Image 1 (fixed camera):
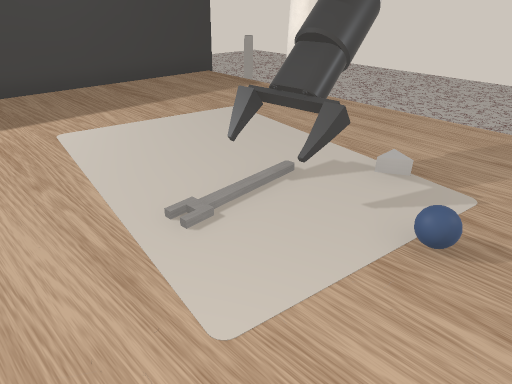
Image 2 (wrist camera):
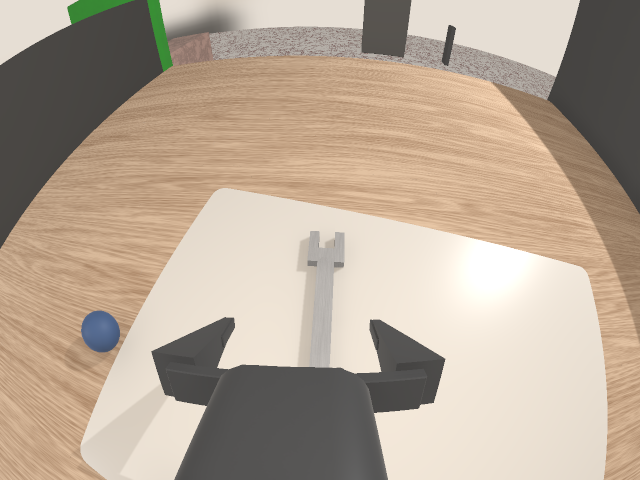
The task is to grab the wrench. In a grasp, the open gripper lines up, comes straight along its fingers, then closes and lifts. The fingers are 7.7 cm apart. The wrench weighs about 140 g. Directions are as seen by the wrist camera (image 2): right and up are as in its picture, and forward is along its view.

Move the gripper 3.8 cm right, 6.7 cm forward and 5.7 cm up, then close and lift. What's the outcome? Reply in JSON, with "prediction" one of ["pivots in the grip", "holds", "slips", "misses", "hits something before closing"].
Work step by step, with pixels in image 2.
Open fingertips: (305, 227) and (402, 228)
Their height above the table: 2.4 cm
Way in: clear.
Between the pads: nothing. They close 1.8 cm to the side of it.
Answer: {"prediction": "misses"}

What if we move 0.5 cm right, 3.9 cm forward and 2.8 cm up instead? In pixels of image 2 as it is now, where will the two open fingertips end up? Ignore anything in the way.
(255, 267) and (367, 268)

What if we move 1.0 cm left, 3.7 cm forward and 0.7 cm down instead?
(236, 316) and (346, 319)

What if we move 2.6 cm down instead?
(237, 362) and (367, 365)

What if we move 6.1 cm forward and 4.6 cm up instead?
(255, 242) and (356, 242)

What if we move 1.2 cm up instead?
(233, 302) and (370, 304)

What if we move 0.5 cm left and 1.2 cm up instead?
(225, 302) and (361, 304)

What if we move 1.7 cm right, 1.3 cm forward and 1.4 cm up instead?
(267, 294) and (394, 294)

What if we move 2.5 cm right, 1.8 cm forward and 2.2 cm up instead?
(280, 280) and (404, 280)
